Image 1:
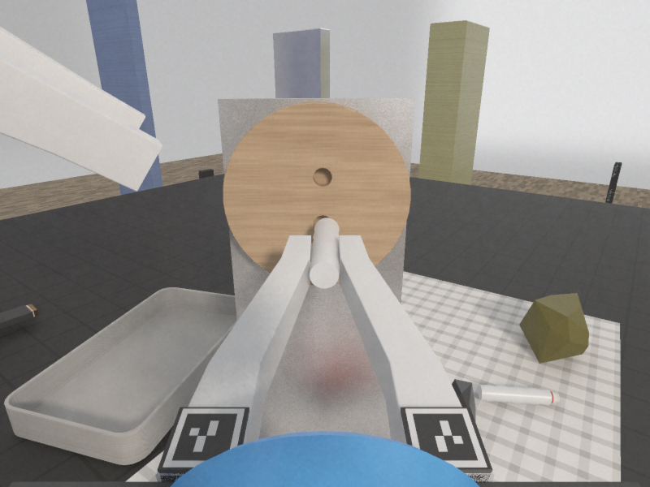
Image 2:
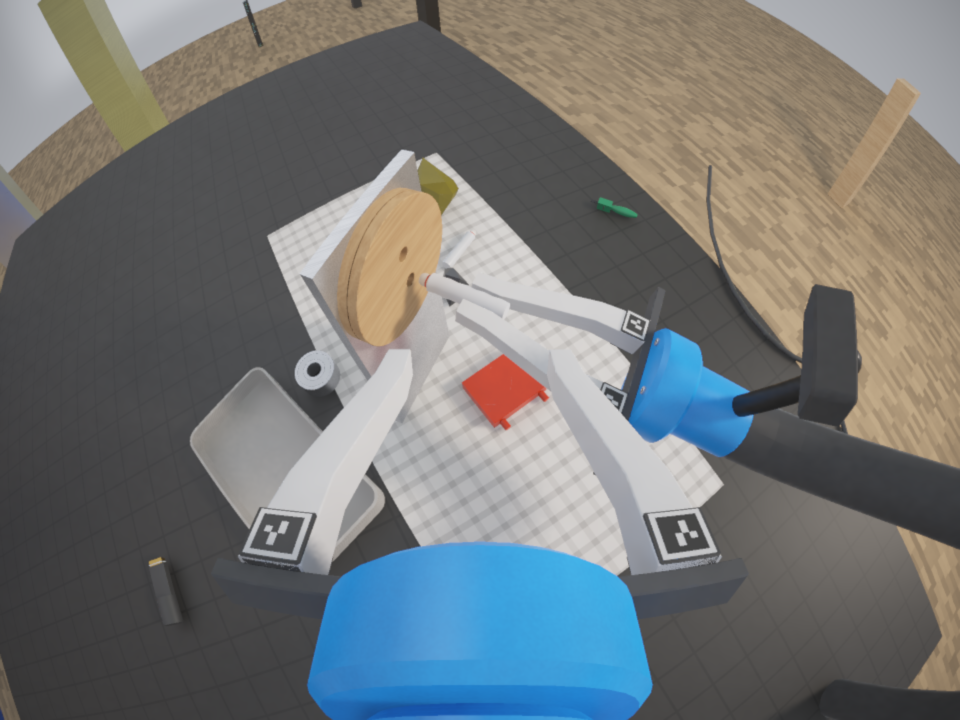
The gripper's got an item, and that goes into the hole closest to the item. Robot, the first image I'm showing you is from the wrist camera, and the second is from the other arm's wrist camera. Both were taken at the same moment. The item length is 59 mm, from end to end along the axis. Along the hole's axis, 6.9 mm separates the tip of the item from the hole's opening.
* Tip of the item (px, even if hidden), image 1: [327, 224]
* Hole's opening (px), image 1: [322, 224]
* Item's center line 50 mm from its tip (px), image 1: [324, 265]
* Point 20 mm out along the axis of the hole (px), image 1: [322, 236]
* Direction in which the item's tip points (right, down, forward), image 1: [0.02, -0.38, 0.92]
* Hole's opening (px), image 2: [410, 279]
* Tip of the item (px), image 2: [421, 278]
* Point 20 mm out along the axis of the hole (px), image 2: [438, 289]
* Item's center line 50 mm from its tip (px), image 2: [492, 306]
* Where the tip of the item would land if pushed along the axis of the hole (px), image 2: [412, 275]
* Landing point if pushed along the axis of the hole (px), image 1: [327, 220]

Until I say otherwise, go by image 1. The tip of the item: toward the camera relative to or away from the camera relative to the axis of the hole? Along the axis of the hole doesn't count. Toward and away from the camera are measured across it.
Toward

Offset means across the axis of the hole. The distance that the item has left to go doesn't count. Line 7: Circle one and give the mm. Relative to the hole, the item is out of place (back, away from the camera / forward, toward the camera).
Forward, toward the camera, 2.1 mm

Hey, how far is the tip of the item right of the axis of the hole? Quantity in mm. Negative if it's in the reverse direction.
+2.3

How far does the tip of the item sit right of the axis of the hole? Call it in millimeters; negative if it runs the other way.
+2.3

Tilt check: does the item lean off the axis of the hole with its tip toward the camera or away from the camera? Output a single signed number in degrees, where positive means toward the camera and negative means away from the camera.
+1.8

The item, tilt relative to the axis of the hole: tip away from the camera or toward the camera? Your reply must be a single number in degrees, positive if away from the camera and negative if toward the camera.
-1.8

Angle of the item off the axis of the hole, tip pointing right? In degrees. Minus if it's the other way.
+1.3

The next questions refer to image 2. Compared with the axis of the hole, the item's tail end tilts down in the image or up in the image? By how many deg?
Down, 2.0 degrees

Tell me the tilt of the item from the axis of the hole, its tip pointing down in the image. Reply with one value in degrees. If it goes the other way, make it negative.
-2.0

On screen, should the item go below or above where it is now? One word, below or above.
below

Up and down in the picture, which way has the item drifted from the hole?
Up
